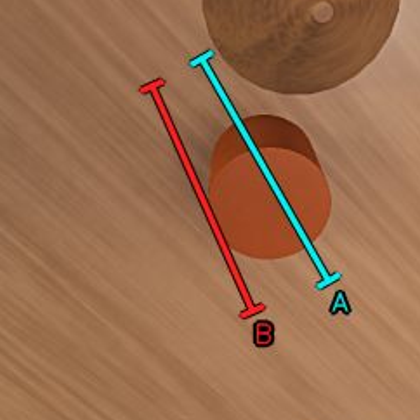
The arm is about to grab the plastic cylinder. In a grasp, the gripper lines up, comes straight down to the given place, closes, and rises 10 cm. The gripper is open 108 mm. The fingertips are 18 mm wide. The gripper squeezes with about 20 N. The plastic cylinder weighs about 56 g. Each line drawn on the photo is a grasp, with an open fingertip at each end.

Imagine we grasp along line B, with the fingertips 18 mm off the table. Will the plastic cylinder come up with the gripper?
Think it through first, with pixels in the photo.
Open fingertips: [152, 86] and [252, 311]
Way in: clear.
The fingers overlap it by 22 mm from their tips.
They meet a corner or a slope.
That's too steep for friction to hold.
Answer: No
